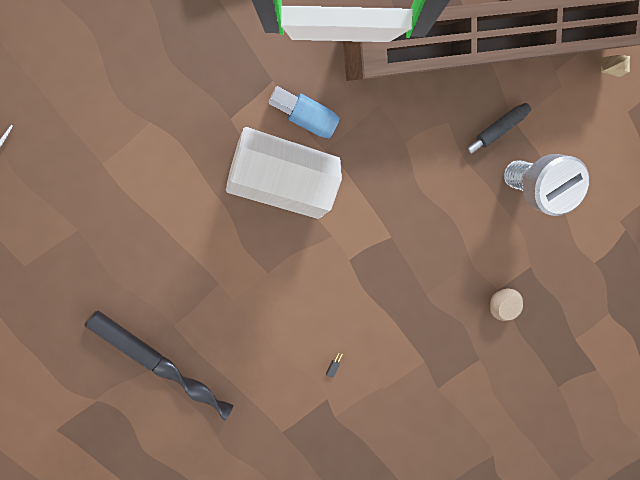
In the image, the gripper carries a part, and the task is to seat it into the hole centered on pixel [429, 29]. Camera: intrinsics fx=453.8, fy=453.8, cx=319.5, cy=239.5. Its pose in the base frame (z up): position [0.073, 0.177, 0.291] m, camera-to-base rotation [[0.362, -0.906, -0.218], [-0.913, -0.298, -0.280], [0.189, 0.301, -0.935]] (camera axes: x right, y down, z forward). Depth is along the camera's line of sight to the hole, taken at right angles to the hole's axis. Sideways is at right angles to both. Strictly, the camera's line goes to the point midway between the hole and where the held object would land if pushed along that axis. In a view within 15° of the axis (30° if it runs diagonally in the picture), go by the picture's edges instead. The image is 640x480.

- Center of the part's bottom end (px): [340, 33]
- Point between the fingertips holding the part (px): [345, 26]
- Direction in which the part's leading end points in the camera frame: [0.01, -0.33, 0.94]
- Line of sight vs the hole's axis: 24.2°
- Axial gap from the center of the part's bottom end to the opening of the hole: 15 mm
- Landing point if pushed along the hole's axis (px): [334, 37]
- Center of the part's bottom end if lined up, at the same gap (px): [440, 25]
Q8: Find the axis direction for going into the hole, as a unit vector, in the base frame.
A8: [0.00, 0.00, -1.00]
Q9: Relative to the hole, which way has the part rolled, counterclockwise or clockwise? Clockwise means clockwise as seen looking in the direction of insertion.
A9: Clockwise
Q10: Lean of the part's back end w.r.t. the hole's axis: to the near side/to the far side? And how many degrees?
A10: 11.1° to the near side
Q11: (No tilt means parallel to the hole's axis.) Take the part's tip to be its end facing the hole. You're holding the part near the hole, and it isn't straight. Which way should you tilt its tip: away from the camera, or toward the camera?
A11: toward
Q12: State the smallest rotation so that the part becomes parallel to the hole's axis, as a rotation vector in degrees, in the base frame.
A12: [10, 6, 0]
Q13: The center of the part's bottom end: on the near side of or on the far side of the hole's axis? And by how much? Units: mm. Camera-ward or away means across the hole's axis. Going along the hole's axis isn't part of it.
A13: 52 mm to the near side
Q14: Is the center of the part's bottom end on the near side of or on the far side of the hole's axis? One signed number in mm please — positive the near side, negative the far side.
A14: 52
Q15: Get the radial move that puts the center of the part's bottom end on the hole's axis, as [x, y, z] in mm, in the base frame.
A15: [24.5, -48.1, 0.0]
